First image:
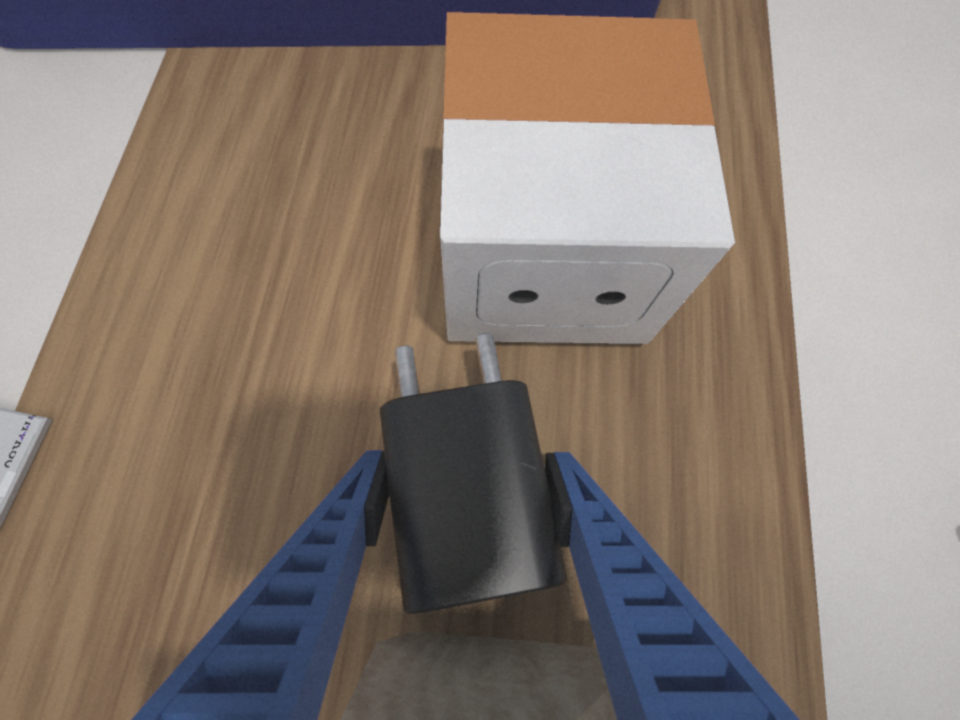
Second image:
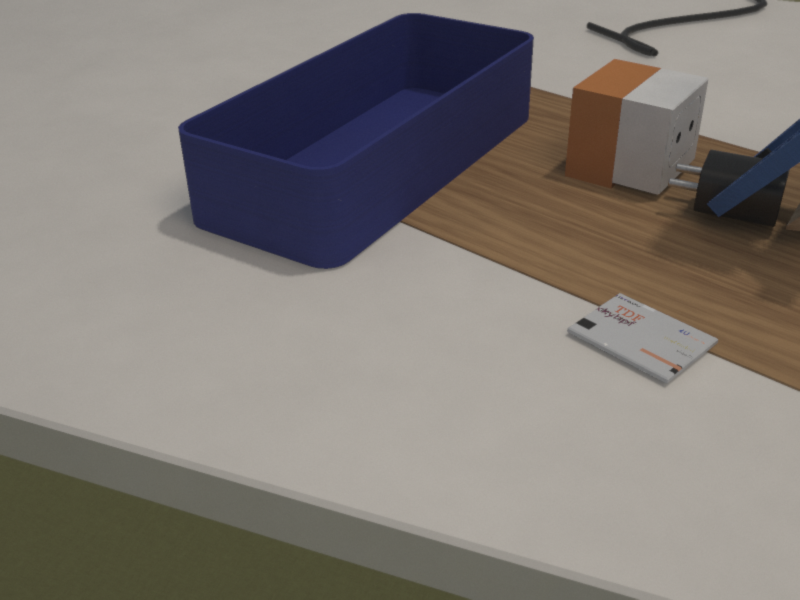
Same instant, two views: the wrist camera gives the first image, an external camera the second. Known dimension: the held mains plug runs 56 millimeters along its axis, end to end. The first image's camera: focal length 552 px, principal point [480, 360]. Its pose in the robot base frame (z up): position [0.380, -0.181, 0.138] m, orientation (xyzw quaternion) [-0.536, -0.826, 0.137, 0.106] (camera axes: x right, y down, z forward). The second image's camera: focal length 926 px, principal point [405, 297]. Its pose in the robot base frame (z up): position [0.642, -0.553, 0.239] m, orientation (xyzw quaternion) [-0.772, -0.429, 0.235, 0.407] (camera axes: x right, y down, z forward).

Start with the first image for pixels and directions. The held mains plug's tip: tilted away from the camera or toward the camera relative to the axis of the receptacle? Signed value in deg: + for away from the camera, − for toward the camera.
-2

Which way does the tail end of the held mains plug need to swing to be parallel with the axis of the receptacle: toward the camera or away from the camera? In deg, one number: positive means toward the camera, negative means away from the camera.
2

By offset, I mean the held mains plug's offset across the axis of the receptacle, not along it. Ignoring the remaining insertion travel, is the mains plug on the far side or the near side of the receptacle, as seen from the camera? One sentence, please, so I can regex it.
It is on the far side.

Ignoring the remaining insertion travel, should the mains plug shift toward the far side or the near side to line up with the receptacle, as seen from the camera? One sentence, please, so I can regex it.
It should shift toward the near side.

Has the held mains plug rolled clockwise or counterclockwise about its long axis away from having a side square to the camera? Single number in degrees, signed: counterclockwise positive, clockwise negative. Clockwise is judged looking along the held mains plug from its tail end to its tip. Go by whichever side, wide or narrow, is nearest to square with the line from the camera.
-2

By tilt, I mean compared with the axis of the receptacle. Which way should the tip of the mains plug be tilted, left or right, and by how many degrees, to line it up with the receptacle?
Right, 10 degrees

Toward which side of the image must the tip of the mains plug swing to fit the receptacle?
Right
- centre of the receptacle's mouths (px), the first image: [567, 297]
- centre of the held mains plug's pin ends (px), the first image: [443, 341]
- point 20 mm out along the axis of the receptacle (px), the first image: [571, 385]
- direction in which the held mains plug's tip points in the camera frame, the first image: [-0.17, -0.93, 0.32]
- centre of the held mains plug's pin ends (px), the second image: [672, 174]
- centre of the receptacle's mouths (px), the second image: [685, 131]
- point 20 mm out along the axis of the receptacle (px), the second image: [721, 140]
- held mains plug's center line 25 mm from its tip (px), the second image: [721, 183]
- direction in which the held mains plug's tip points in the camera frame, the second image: [-0.91, -0.24, 0.35]
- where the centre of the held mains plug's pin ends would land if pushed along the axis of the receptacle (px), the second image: [662, 171]
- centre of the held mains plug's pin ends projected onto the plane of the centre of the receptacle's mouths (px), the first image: [444, 320]

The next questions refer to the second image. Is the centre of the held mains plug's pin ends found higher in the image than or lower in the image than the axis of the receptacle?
lower
